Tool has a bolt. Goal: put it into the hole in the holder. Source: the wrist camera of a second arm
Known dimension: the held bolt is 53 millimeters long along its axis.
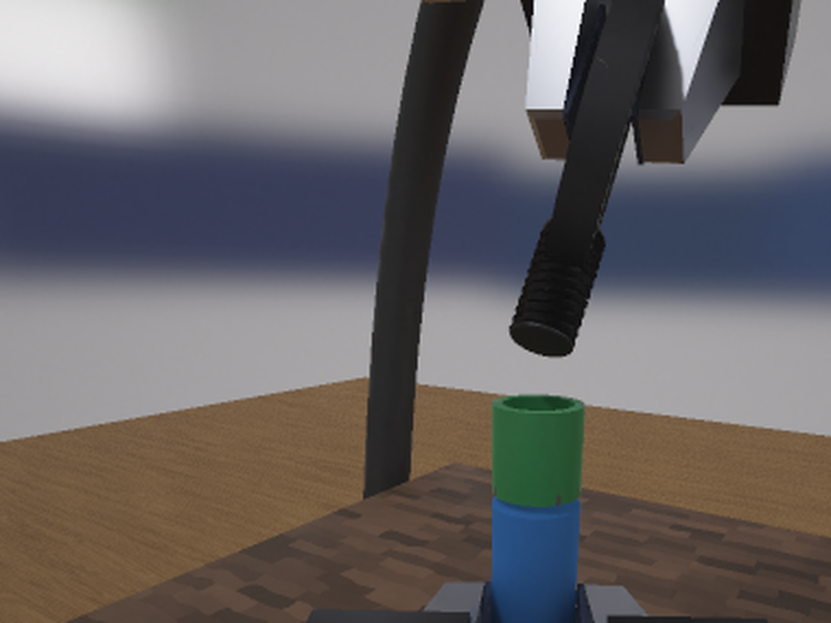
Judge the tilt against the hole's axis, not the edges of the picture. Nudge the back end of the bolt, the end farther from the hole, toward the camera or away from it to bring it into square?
Toward the camera
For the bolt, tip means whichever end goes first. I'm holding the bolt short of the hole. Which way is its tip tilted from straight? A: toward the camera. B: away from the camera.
A
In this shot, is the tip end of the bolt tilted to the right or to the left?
It's tilted to the left.
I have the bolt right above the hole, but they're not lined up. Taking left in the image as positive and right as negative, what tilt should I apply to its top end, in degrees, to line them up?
15°
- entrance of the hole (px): (538, 403)
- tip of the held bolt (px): (540, 342)
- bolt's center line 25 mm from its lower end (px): (587, 195)
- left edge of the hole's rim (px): (502, 402)
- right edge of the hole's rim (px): (574, 404)
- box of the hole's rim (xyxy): [502, 396, 574, 410]
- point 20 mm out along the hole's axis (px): (542, 260)
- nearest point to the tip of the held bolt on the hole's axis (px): (540, 342)
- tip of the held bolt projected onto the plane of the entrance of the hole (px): (538, 403)
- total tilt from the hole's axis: 33°
